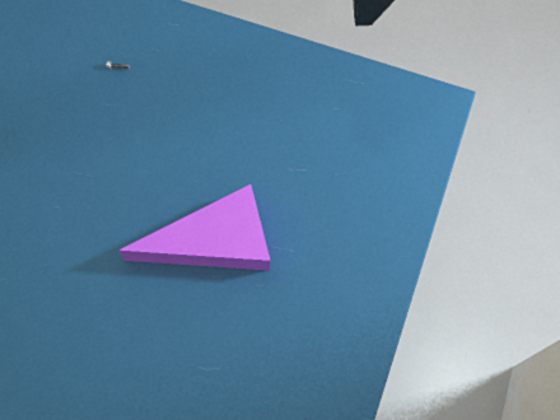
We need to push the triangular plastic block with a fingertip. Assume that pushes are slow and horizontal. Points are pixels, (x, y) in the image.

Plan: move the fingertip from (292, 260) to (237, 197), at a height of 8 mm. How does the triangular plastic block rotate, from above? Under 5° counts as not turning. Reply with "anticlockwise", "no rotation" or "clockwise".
anticlockwise
